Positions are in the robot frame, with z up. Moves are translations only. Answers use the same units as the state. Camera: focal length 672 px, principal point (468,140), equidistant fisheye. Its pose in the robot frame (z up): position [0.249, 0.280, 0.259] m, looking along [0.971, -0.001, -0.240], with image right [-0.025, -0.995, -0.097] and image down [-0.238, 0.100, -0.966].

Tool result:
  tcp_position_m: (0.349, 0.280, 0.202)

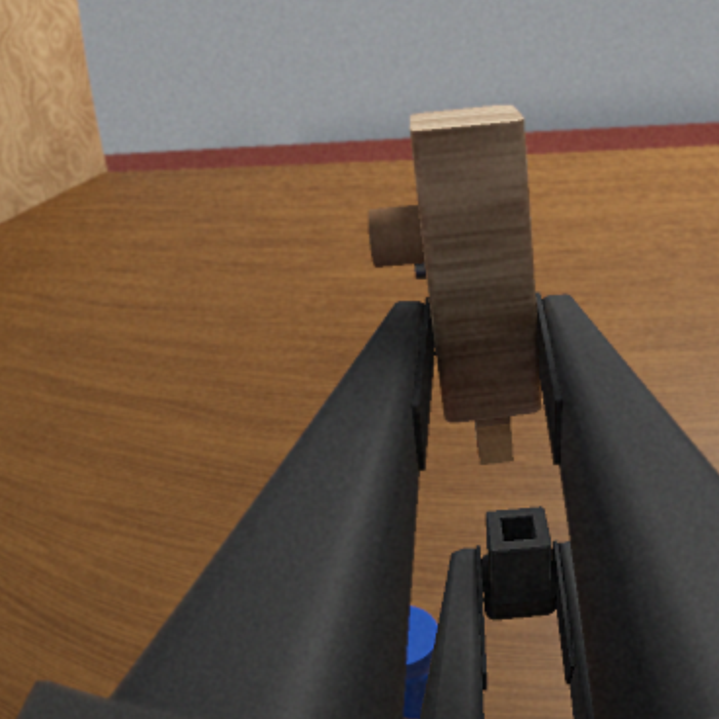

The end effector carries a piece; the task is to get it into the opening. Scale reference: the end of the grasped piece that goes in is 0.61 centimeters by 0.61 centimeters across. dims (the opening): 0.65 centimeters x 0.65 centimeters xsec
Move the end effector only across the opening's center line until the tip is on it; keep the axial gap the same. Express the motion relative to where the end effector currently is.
(0.000, -0.004, 0.000)
